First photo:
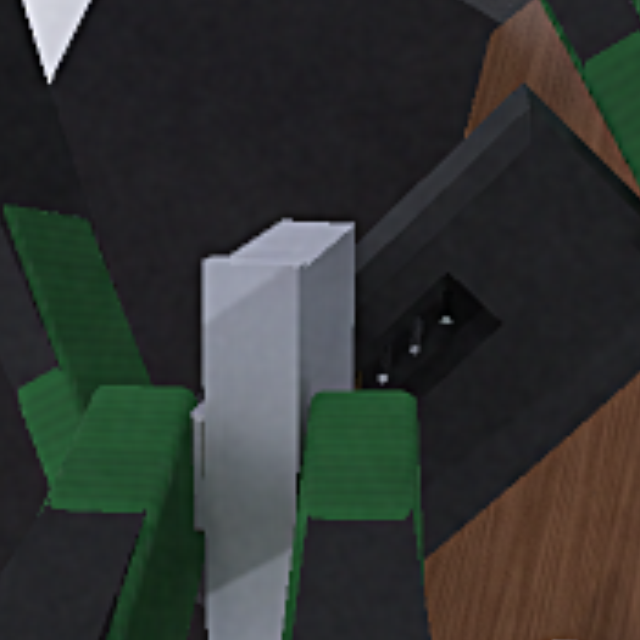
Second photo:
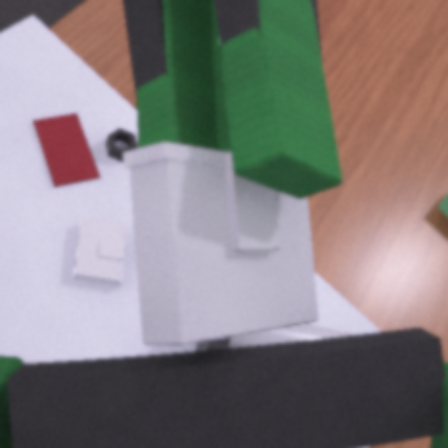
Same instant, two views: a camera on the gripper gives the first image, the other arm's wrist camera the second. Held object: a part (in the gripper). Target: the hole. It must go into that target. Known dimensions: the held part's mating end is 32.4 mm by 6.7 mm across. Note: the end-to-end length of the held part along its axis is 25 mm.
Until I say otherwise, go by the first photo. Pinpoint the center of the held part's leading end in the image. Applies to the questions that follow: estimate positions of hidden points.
(317, 392)
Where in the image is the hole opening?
(351, 412)
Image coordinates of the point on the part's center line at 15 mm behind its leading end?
(280, 442)
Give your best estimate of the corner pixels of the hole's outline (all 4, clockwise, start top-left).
(207, 493), (447, 271), (503, 323), (261, 540)
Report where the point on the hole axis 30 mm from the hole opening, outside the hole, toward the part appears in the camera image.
(317, 567)
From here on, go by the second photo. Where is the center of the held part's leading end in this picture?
(240, 333)
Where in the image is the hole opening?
(237, 350)
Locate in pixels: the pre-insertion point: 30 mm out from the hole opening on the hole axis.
(217, 155)
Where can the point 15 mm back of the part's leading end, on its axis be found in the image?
(231, 227)
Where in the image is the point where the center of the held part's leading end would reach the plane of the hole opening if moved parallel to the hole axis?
(242, 347)
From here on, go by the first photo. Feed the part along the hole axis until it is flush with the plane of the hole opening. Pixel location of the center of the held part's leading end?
(319, 384)
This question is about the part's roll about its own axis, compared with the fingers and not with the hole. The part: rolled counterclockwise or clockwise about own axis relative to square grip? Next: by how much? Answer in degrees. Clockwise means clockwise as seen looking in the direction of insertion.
1° clockwise
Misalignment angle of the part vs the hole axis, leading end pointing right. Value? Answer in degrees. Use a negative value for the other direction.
7
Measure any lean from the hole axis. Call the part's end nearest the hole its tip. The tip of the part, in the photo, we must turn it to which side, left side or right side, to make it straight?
left
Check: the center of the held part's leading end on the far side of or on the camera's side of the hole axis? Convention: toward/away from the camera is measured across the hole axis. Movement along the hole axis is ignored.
Camera's side
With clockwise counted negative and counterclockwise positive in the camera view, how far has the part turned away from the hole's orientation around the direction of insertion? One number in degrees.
+44°
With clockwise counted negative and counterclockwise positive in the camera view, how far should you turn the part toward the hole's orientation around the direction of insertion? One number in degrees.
-44°
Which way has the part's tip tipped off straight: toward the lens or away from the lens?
Away from the lens, by 5°.
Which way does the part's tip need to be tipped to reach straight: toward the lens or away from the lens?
Toward the lens, by 5°.
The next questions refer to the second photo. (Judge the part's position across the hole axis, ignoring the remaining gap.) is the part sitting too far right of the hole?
yes
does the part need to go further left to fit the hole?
yes
